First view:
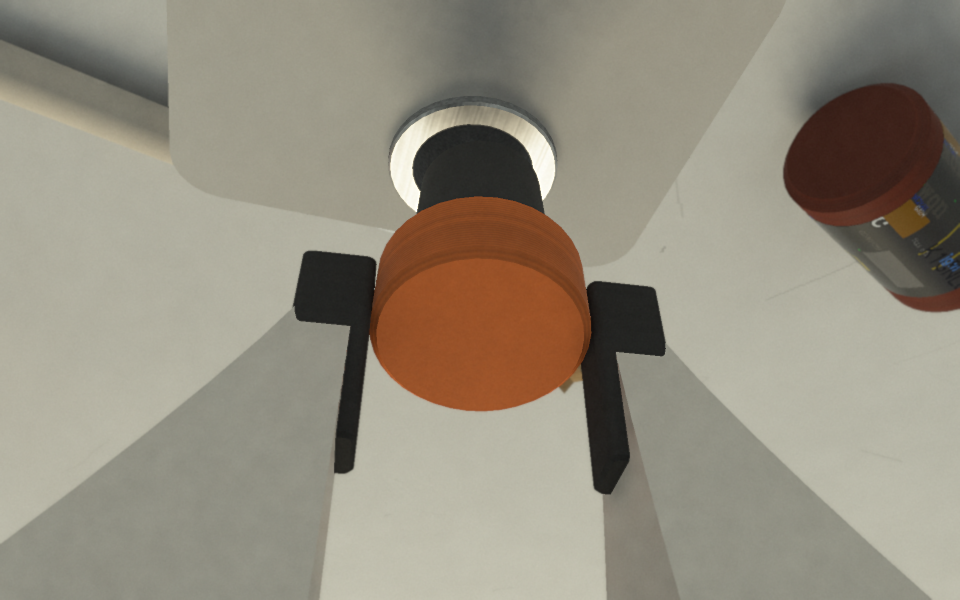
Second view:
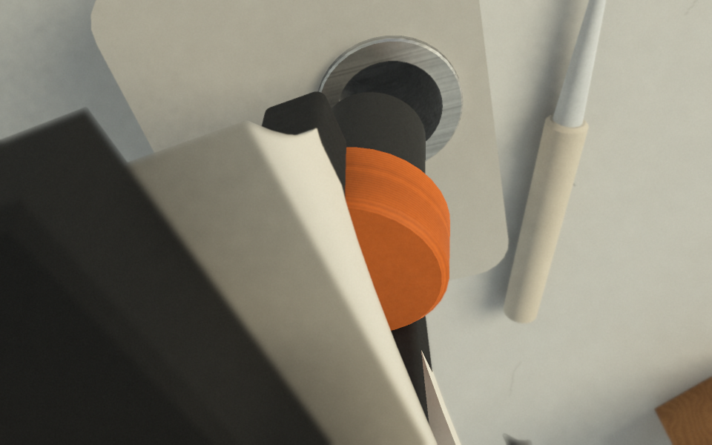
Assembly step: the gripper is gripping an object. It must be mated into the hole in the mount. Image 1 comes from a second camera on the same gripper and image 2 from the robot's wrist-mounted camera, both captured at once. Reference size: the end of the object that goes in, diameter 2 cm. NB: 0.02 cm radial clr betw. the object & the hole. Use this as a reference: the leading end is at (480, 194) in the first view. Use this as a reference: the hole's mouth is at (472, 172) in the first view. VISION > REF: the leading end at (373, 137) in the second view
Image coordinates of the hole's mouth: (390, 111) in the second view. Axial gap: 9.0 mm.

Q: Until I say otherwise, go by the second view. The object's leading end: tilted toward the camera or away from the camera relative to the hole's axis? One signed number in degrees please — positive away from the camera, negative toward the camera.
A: -3.6
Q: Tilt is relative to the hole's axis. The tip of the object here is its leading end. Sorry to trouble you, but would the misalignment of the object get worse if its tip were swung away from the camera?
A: No
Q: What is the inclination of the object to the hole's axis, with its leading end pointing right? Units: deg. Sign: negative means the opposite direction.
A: +10.6
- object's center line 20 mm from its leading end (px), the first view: (480, 272)
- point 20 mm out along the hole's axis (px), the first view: (471, 261)
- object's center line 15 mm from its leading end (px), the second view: (364, 190)
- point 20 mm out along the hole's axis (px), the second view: (401, 166)
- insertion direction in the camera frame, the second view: [-0.05, -0.61, 0.79]
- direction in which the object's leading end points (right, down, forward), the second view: [0.12, -0.68, 0.73]
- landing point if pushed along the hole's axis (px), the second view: (370, 114)
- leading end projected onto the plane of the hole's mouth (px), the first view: (480, 155)
